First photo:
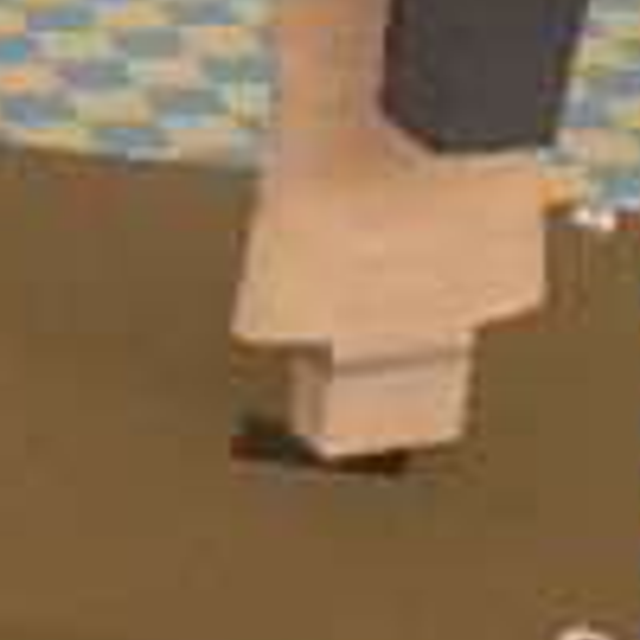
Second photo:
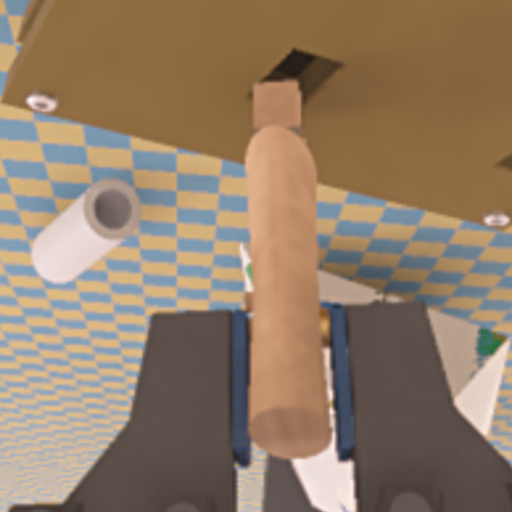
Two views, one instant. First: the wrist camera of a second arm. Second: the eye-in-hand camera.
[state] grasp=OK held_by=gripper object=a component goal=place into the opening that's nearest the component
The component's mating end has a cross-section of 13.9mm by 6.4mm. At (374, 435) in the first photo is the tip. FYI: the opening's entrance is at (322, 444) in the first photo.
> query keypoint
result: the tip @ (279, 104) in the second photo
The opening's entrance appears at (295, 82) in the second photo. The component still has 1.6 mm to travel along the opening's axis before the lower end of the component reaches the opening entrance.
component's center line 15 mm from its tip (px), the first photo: (393, 271)
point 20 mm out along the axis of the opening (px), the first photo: (352, 231)
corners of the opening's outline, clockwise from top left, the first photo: (241, 413), (411, 433), (406, 475), (232, 455)
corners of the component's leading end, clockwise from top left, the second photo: (254, 83), (296, 80), (302, 123), (262, 126)
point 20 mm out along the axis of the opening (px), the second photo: (289, 215)
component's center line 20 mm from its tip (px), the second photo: (284, 238)
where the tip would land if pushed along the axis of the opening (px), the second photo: (279, 94)
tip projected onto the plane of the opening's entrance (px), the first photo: (372, 451)
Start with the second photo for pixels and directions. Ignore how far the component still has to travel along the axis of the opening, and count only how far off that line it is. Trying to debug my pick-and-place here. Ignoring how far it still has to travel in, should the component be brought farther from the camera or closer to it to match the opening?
Closer
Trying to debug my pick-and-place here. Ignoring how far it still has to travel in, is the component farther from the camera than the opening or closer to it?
Farther
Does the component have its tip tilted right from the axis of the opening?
no
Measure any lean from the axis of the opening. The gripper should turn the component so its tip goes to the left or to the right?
So the tip goes to the right.
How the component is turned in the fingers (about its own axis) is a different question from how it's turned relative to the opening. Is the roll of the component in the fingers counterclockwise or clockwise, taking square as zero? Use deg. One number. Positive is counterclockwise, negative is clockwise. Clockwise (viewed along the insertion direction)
3
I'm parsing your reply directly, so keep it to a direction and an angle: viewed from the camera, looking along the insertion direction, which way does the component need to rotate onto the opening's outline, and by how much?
clockwise 31°
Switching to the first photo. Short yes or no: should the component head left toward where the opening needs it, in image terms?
Yes
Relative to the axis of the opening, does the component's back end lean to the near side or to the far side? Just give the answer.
far side
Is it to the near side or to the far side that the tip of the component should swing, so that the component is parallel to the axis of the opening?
far side
